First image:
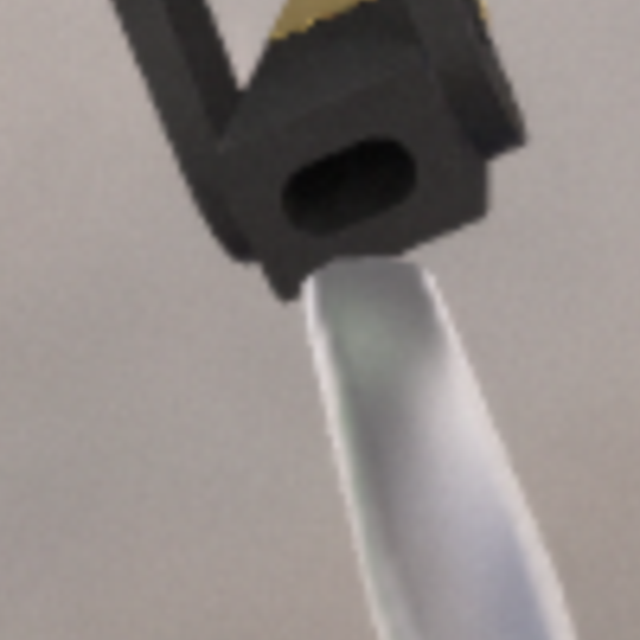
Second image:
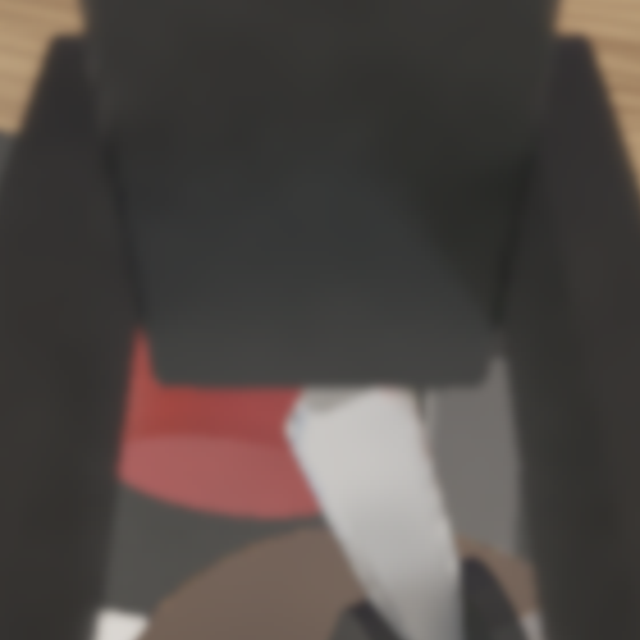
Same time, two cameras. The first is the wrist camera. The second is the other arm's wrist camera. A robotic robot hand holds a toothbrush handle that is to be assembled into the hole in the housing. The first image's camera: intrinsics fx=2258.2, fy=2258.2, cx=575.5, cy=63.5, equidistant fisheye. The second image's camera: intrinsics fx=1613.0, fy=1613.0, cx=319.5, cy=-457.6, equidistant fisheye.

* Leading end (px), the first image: [362, 274]
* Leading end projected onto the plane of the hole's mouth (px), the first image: [376, 200]
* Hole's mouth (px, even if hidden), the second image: [320, 286]
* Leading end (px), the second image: [342, 388]

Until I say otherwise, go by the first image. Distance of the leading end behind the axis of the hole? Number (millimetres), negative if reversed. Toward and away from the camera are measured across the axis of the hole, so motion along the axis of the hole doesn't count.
0.6
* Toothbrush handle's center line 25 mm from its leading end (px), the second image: [385, 504]
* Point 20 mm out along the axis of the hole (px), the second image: [320, 433]

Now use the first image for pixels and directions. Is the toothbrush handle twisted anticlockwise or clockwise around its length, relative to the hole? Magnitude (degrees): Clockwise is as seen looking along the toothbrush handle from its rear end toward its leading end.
23.4° clockwise

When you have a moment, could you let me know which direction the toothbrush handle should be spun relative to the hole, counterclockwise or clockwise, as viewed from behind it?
Counterclockwise
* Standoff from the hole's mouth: 16.8 mm

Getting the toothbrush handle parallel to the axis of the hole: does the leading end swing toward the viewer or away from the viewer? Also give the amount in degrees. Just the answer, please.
2.2° toward

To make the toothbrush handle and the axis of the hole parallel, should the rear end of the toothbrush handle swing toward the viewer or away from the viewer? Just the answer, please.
Away

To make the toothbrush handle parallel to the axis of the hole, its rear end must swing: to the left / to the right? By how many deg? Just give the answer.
8.0° left
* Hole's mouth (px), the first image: [349, 186]
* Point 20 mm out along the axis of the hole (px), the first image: [329, 275]
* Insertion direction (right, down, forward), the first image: [-0.04, -0.22, 0.98]
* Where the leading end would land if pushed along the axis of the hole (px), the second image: [345, 258]

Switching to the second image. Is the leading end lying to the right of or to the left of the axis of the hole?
Right
